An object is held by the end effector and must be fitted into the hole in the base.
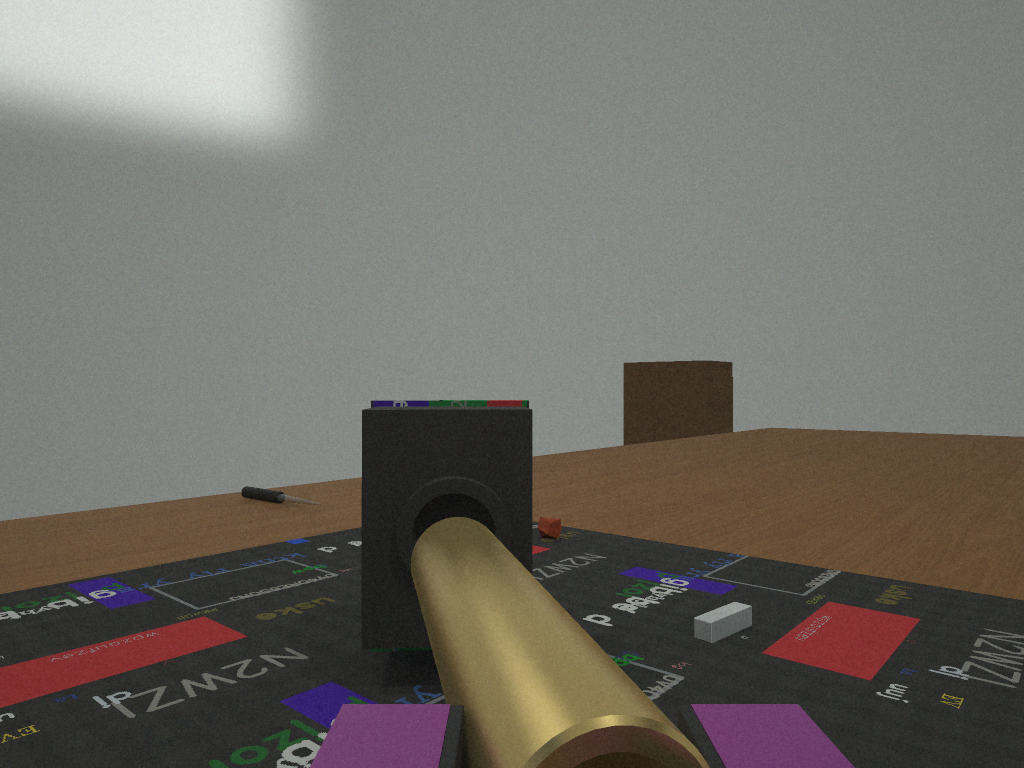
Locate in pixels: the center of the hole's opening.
(454, 535)
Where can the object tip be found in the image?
(456, 562)
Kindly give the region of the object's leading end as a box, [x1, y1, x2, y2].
[411, 517, 500, 608]
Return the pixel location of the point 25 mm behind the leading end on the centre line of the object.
(472, 591)
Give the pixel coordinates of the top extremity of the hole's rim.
(454, 493)
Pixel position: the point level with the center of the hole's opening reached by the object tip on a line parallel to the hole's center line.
(458, 533)
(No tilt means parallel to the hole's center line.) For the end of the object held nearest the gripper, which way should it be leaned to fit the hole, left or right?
left
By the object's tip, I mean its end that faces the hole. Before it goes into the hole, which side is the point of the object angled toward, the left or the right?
It's angled toward the left.
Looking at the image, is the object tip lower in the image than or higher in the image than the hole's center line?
higher
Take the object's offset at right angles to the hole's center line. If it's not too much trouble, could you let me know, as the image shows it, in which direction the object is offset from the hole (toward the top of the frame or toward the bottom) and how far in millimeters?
Toward the top of the frame, 0.6 mm
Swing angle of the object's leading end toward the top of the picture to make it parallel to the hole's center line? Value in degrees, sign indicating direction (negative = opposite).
1
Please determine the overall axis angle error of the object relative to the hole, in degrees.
8
